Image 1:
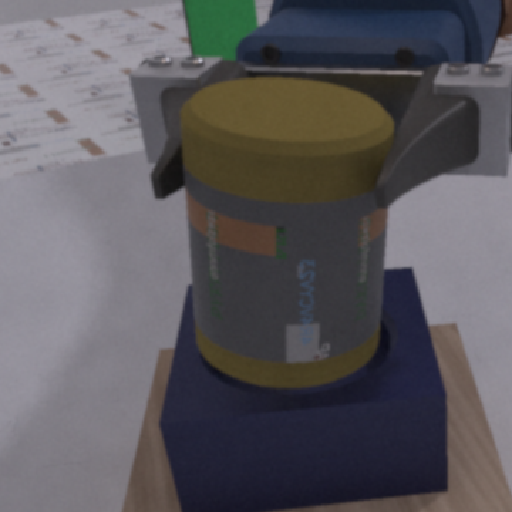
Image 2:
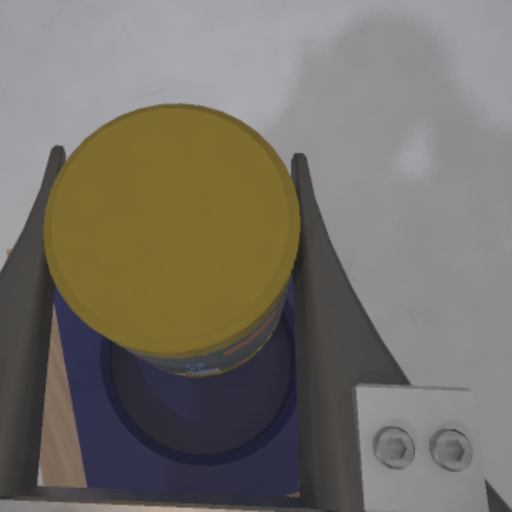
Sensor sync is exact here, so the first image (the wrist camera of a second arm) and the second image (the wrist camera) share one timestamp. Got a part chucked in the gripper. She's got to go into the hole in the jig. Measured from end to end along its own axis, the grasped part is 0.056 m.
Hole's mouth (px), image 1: (300, 337)
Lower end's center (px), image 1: (289, 340)
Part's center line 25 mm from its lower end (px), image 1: (289, 246)
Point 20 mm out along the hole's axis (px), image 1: (291, 268)
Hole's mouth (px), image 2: (202, 352)
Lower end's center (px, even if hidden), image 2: (195, 285)
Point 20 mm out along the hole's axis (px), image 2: (207, 343)
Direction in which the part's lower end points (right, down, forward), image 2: [0.13, 0.37, 0.92]
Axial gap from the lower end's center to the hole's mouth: 8.5 mm
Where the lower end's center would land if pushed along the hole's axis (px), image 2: (194, 292)
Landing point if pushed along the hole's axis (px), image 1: (293, 370)
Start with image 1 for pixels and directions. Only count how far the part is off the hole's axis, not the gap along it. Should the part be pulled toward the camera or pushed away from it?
pushed
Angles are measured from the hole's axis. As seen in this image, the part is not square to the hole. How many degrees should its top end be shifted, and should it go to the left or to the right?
7 degrees, to the left
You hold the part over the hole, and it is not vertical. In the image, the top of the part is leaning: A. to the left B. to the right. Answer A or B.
B
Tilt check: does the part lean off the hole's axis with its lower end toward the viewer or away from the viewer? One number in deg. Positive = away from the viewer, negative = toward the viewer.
2
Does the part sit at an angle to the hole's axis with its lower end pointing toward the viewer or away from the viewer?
Away
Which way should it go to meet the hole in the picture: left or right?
Right
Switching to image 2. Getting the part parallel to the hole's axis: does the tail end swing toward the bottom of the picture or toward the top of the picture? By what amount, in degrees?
0°
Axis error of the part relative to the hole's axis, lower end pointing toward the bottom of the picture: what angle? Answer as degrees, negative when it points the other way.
0
